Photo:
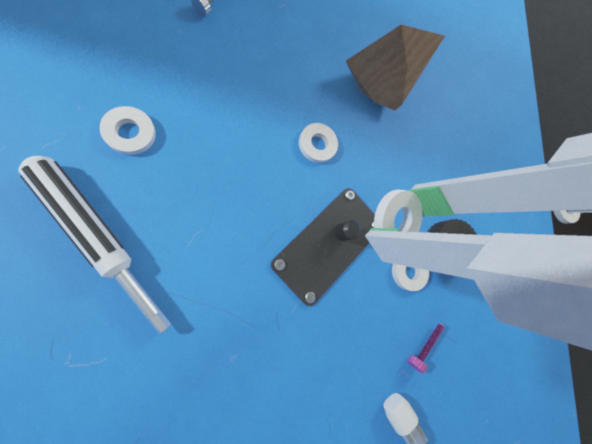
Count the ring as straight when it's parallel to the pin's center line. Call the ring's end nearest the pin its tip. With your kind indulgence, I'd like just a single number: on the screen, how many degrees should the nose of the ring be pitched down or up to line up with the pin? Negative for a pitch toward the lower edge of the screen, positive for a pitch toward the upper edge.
-21°
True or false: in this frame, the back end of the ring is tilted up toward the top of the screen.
False
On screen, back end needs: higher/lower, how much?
Higher, 21°
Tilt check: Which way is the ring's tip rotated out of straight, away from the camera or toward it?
The tip is rotated 11° toward the camera.
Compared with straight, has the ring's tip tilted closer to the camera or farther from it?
Closer to the camera.
